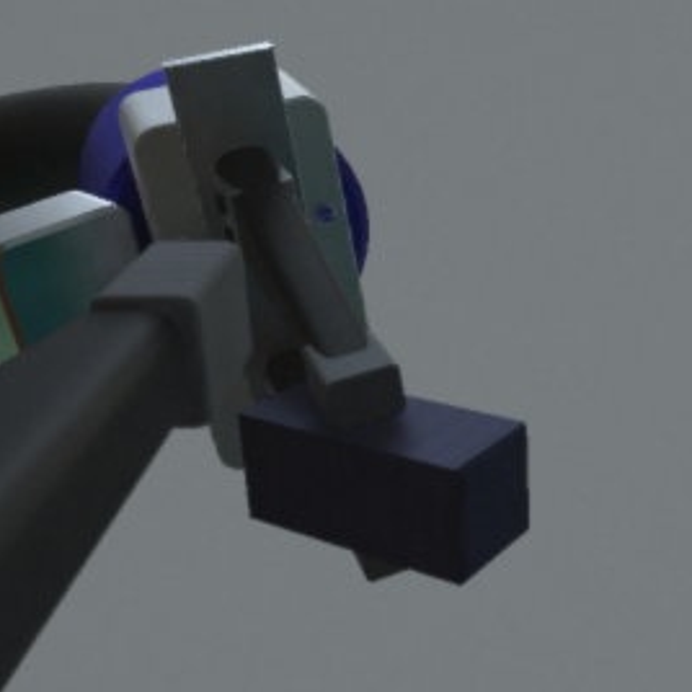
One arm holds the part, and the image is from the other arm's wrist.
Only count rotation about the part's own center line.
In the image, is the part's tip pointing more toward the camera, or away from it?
toward
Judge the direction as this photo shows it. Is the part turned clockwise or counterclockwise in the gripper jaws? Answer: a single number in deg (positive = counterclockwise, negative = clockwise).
-9
